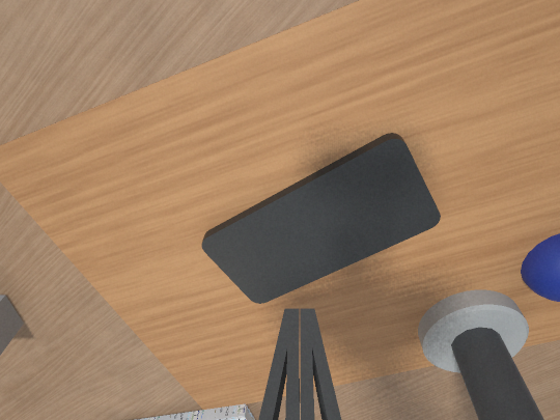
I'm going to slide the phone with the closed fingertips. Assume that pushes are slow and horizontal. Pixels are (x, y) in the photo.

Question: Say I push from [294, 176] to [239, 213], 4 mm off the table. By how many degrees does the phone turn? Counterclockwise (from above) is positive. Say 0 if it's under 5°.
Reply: 0
